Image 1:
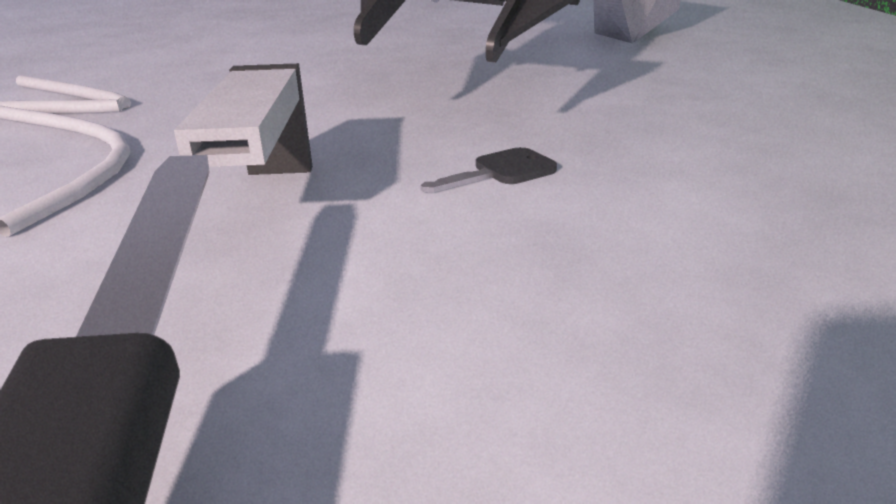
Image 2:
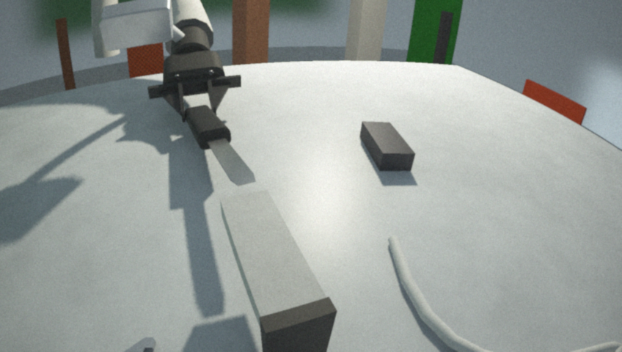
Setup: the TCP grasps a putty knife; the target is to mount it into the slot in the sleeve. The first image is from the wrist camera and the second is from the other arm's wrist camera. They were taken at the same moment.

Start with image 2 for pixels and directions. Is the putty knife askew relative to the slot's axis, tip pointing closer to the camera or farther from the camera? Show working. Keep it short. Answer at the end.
Tip at (246, 183)
50 mm back along its center line: (222, 150)
If it were straight, that would be at (227, 140)
The difference has a component of 6.9 px farther from the camera
At about 1.41 px/mm, that's 6.9 / 1.41 = 4.9 mm
Its tail end leans asin(4.9 / 50) = 6° that way, so its tip points closer to the camera
=> closer
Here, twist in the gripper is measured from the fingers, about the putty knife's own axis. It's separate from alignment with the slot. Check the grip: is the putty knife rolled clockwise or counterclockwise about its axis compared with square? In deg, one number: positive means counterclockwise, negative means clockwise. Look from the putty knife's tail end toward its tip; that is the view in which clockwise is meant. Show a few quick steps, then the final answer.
Across its tip, its midline runs from (238, 185) to (255, 181)
Square in the fingers, that would run from (237, 185) to (255, 181)
So it's rolled about 1° clockwise
=> -1
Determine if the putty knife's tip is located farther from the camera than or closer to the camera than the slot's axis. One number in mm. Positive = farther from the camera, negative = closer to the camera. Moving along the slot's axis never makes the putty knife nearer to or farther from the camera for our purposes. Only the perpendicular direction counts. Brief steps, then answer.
Image 2: tip at (246, 183), slot at (244, 203)
Image 1: tip at (188, 156), slot at (219, 147)
Let g be the gap along the axis, d the offset away from image 2's camera, and s the offset to the right in image 2
s ≈ 4.9 mm
In image 2 it looks 8.5 mm out along the axis: 0.63 g - 0.78 d + 0.02 s = 8.5
In image 1 it looks 6.3 mm out along the axis: 0.43 g + 0.81 d + 0.39 s = 6.3
Solving: g = 12.1 mm, d = -1.0 mm
=> -1.0
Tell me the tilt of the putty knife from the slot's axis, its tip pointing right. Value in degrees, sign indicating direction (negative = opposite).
6
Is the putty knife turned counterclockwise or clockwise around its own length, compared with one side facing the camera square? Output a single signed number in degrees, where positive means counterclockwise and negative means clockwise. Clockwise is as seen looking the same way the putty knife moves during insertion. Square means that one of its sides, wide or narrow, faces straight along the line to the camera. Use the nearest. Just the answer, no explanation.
26
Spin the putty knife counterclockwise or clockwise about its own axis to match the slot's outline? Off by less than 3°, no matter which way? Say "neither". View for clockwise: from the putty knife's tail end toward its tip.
neither
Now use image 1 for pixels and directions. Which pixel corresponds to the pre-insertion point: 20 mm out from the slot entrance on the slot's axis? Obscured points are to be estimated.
(199, 175)
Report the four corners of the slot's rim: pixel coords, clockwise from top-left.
(189, 141), (247, 139), (250, 153), (192, 155)
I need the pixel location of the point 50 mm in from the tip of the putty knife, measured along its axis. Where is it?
(139, 276)
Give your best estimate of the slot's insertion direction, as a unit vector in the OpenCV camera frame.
[-0.04, -0.48, 0.88]
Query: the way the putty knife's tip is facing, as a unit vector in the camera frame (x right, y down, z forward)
[-0.12, -0.58, 0.81]
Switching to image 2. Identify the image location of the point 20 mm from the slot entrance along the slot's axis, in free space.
(235, 180)
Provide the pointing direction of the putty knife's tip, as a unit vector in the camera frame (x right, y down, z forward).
[0.46, 0.41, -0.79]
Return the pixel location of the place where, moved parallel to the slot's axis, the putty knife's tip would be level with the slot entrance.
(253, 197)
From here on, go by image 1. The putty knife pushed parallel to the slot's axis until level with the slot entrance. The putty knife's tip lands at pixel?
(201, 140)
